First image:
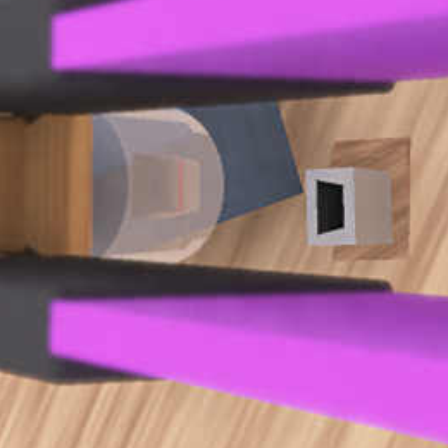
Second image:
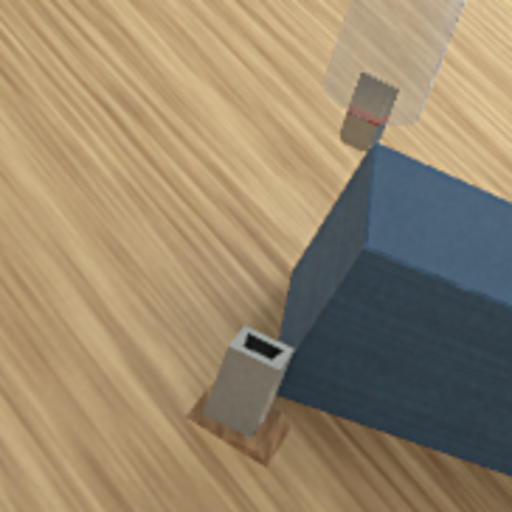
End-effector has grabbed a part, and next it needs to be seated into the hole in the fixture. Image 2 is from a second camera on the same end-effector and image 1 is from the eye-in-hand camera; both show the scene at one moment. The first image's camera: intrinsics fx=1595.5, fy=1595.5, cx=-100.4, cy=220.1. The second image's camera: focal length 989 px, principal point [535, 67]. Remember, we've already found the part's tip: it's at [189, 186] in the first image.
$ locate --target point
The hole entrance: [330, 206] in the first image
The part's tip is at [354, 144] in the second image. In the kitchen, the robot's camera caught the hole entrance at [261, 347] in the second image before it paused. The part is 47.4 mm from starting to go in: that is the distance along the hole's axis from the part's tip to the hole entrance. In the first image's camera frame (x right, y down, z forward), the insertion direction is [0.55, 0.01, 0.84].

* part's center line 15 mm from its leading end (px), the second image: [381, 70]
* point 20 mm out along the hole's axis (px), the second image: [294, 265]
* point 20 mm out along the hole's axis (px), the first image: [279, 204]
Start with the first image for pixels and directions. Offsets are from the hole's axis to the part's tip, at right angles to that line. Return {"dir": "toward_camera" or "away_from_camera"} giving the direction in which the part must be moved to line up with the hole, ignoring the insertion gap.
{"dir": "toward_camera"}
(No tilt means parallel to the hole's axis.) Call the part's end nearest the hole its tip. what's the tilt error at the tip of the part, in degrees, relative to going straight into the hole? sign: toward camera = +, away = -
-2°
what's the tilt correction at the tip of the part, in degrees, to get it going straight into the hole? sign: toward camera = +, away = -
+2°
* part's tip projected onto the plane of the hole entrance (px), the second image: [271, 349]
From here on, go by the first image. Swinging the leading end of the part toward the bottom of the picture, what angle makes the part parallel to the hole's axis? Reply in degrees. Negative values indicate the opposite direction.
1
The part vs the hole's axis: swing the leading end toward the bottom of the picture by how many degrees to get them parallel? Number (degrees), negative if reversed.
1
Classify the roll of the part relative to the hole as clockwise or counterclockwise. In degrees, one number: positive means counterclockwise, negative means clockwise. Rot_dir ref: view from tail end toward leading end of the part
-3
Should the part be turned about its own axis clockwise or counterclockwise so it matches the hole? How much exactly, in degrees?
3 degrees counterclockwise
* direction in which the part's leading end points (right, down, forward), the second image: [-0.37, 0.85, 0.38]
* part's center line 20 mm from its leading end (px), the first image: [118, 185]
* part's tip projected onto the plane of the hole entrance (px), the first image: [325, 194]
